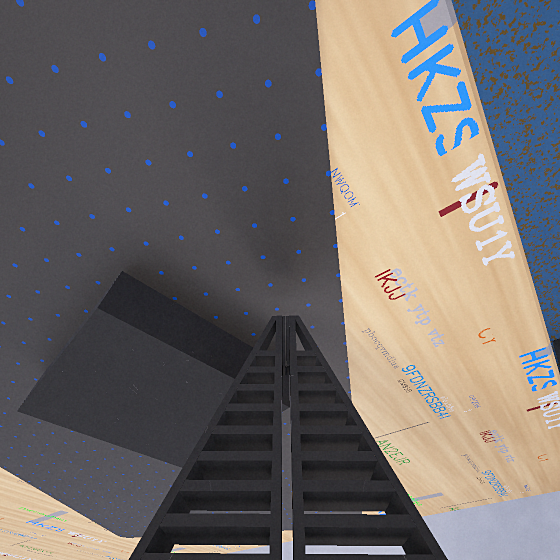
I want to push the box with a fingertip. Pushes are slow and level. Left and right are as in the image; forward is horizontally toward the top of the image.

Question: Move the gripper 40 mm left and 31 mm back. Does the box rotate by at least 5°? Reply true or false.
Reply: false
